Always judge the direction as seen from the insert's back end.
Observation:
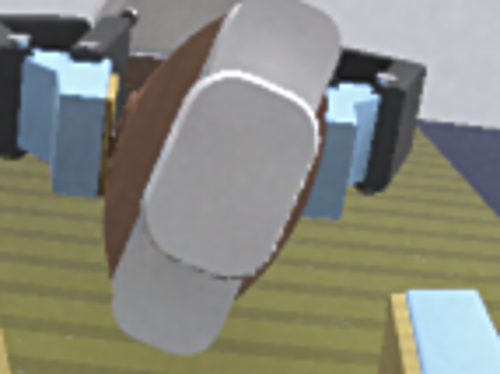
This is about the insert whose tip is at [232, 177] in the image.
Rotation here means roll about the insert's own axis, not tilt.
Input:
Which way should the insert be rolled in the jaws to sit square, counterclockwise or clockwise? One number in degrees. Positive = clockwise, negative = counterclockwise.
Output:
18

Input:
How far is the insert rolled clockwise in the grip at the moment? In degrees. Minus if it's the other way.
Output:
-18
